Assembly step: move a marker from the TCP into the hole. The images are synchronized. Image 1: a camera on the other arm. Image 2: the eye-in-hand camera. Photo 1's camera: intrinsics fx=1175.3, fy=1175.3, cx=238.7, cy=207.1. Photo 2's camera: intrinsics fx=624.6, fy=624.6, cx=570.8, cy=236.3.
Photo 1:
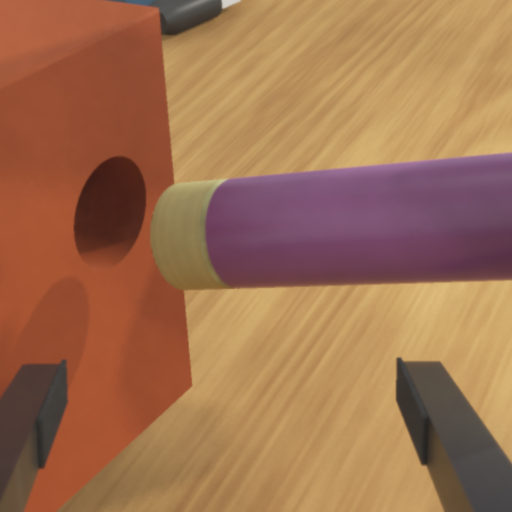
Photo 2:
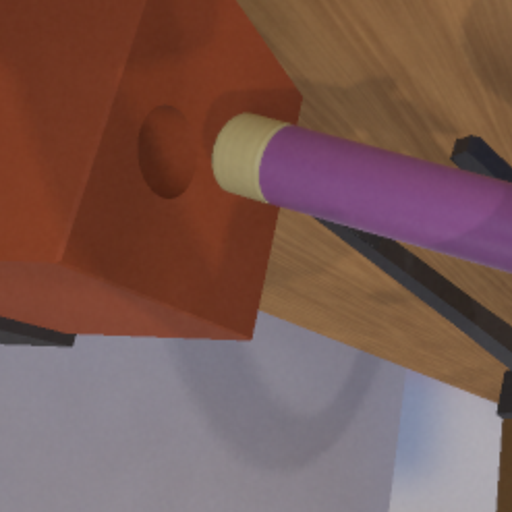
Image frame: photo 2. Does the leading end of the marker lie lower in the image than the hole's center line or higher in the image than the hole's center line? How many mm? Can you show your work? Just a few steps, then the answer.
Leading end at (238, 152), hole at (169, 152)
Gap along the axis ≈ 13.0 mm
Pushed straight in, it lands at (171, 149)
Its miss has a component of 3.2 px toward the top of the picture
Scale that way ≈ 5.17 px/mm
Offset = 3.2 / 5.17 = 0.6 mm
So: 0.6 mm higher
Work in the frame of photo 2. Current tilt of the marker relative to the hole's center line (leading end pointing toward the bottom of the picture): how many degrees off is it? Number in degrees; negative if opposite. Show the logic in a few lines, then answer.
Leading end at (238, 152)
50 mm back along its center line: (477, 218)
If it were straight, that would be at (493, 163)
The difference has a component of 54.4 px toward the bottom of the picture
At about 5.24 px/mm, that's 54.4 / 5.24 = 10.4 mm
Its back end leans asin(10.4 / 50) = 12° that way, so its leading end points toward the top of the picture
So: -12
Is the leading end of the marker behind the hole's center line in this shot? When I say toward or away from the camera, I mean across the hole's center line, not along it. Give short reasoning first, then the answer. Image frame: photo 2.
Photo 2: leading end at (238, 152), hole at (169, 152)
Photo 1: leading end at (178, 237), hole at (111, 213)
Let g be the gap along the axis, d the offset away from photo 2's camera, and s the offset downward in photo 2
s ≈ -0.6 mm
In photo 2 it looks 11.4 mm out along the axis: 0.85 g + 0.53 d = 11.4
In photo 1 it looks 1.0 mm across the axis (down is positive): 0.86 d - 0.51 s = 1.0
Solving: g = 12.9 mm, d = 0.8 mm
So: Yes
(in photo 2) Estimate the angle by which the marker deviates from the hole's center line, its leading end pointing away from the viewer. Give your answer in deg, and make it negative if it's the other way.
+10
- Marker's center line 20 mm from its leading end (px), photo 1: (293, 229)
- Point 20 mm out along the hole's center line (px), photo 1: (219, 240)
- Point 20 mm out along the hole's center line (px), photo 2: (272, 156)
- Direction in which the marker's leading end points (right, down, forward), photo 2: [-0.96, -0.26, 0.13]
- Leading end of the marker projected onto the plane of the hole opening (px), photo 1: (110, 219)
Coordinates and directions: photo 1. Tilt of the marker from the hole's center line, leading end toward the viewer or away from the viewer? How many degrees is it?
6 degrees away
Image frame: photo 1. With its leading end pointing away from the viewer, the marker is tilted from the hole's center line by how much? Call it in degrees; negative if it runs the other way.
+6
